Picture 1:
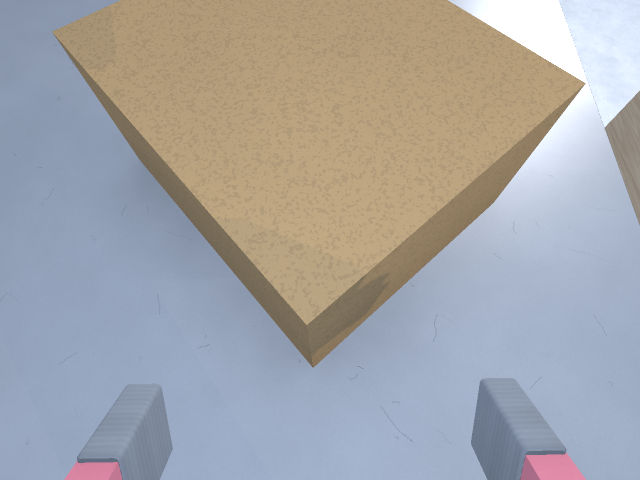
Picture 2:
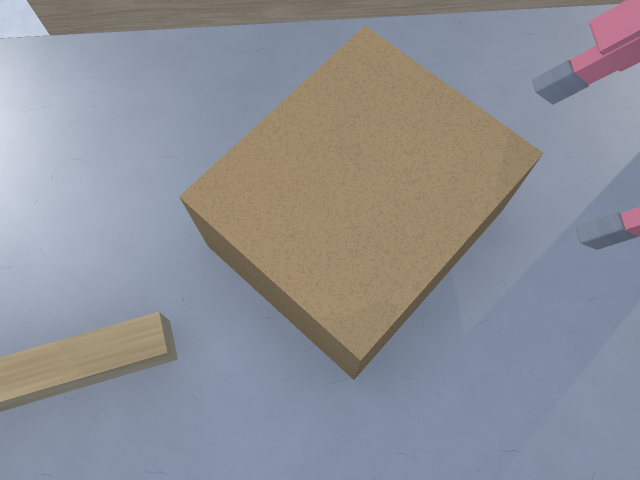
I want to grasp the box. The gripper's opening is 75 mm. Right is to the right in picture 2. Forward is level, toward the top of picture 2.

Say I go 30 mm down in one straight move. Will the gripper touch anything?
No.
